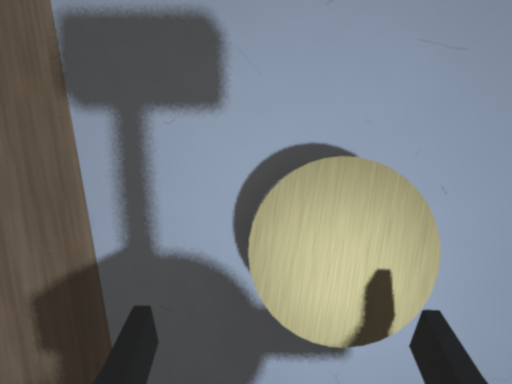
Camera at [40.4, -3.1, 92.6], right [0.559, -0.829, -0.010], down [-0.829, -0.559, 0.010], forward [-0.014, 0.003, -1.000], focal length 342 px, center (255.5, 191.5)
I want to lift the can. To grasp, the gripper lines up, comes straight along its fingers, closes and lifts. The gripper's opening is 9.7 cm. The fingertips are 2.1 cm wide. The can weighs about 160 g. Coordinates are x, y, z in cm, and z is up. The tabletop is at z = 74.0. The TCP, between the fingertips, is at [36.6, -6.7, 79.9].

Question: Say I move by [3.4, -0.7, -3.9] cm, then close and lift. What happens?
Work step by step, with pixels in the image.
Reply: Open fingertips: [230, 244] and [430, 246]
Their height above the table: 2.0 cm
Way in: clear.
The fingers overlap it by 2.3 cm from their tips.
Width at the pads: 8.4 cm
Once gripped, the pads press on it head-on.
Weight: about 160 g
Center of mass: [335, 245]
The pads can hold that.
Answer: It's held firmly, and lifts cleanly.
